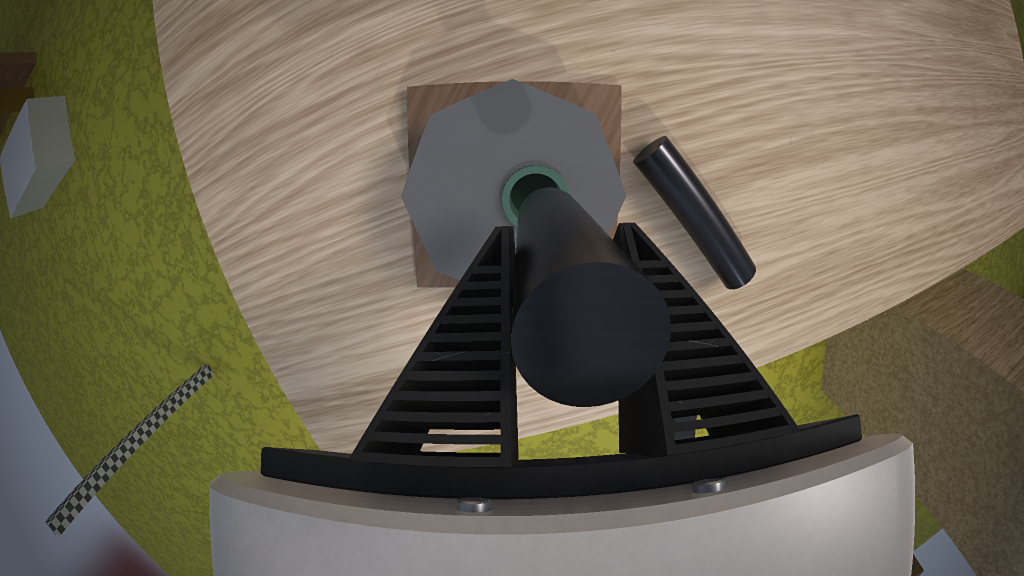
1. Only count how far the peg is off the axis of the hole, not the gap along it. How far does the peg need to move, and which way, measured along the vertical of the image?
2.2 mm toward the top

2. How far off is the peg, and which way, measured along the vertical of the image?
2.2 mm toward the bottom

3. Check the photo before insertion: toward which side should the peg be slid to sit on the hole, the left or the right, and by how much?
The left, 3.6 mm
